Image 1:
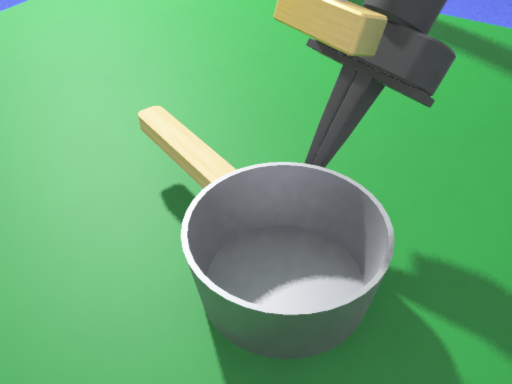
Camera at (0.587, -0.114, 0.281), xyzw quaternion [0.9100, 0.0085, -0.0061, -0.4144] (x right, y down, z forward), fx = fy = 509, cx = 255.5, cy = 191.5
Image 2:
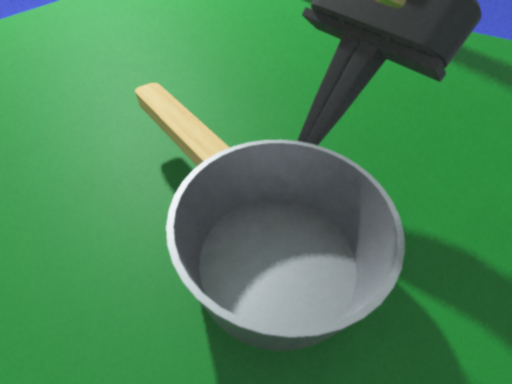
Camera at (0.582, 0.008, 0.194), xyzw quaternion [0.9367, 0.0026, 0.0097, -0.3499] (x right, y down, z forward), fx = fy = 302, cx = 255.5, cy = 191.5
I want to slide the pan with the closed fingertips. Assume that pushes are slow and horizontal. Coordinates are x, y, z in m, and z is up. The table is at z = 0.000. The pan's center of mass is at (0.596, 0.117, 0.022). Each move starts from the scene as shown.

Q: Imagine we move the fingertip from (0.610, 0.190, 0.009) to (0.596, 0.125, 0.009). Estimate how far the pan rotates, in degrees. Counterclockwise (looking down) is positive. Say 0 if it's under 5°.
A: 0

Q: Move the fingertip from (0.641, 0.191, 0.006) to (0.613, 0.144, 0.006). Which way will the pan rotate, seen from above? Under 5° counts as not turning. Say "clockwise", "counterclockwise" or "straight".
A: straight
